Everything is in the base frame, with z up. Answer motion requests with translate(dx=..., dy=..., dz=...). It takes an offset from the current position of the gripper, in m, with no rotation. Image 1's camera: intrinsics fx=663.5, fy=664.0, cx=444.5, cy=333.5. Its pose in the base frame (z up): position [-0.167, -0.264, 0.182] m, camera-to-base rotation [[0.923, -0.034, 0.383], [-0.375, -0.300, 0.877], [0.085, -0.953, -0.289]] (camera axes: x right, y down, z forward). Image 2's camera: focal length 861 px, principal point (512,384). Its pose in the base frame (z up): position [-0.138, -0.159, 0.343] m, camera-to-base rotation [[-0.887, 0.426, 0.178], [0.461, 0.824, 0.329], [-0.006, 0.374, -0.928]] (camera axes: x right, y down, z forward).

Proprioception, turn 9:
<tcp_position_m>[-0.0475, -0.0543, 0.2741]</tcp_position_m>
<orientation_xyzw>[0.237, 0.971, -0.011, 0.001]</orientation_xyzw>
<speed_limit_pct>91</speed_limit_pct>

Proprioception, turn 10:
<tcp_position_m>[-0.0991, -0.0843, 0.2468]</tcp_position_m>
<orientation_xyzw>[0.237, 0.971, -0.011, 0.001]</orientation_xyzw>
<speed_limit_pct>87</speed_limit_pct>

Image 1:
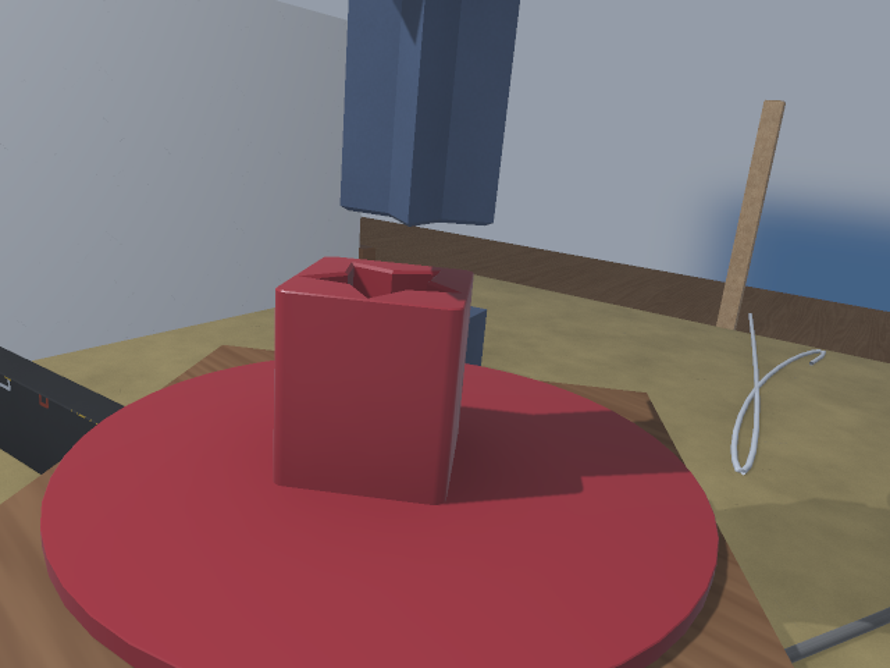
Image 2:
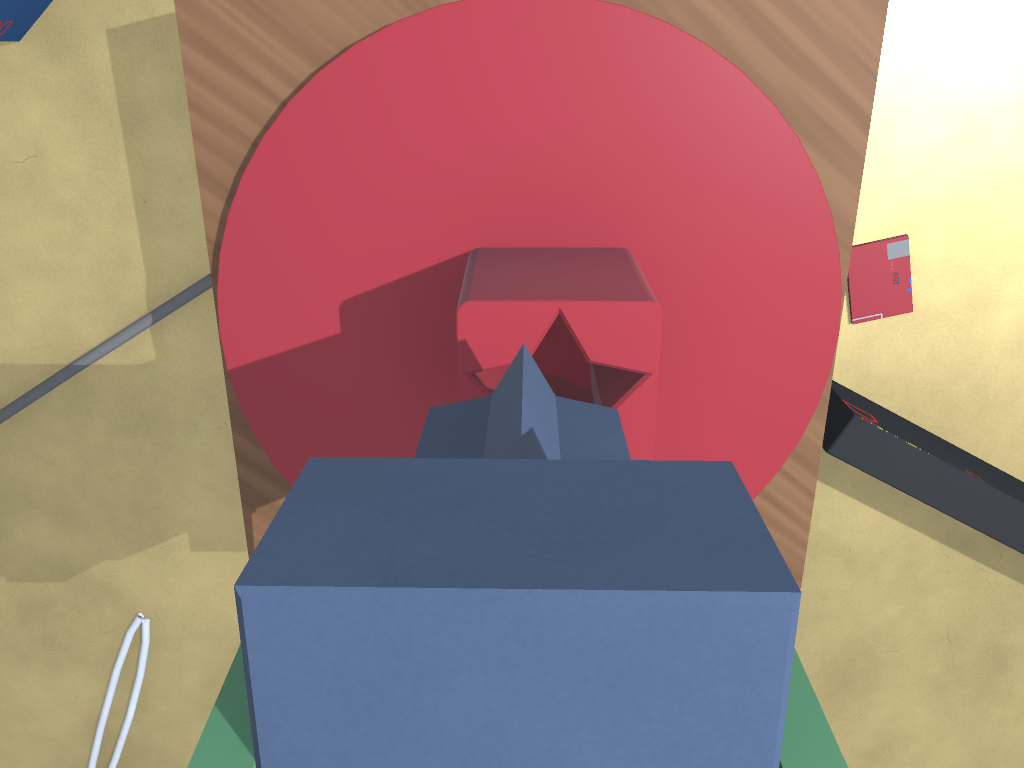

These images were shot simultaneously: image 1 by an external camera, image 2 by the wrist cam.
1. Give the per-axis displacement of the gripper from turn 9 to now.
[-0.0516, -0.0300, -0.0273]
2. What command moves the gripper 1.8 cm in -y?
translate(dx=0.0000, dy=-0.0180, dz=0.0000)
